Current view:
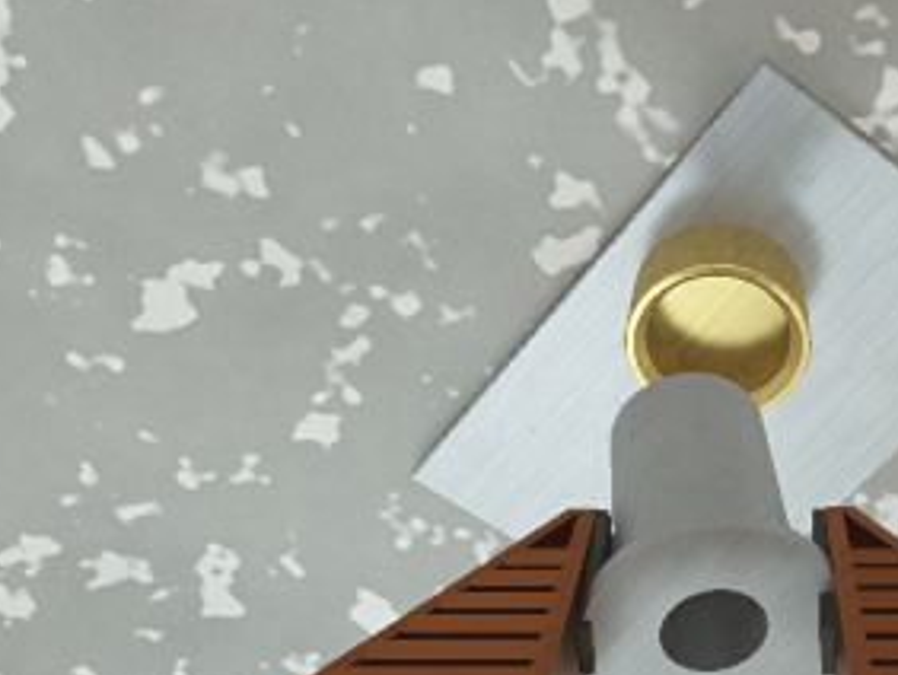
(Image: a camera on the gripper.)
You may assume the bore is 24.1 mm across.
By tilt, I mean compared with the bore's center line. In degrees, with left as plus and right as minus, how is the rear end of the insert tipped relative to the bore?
-8°
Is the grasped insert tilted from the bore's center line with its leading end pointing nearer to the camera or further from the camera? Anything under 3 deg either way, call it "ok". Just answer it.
ok
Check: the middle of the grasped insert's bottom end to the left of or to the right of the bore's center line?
left
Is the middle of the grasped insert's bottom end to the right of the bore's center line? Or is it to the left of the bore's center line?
left
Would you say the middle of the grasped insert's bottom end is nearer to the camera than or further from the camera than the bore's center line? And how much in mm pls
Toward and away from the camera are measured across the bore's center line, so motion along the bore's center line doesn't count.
4 mm nearer
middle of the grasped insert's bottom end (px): (687, 437)
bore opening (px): (717, 346)
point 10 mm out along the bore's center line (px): (716, 384)
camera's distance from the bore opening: 16.7 cm
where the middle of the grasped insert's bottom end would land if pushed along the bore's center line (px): (695, 325)
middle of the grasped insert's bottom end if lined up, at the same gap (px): (713, 461)
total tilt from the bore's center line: 8 deg
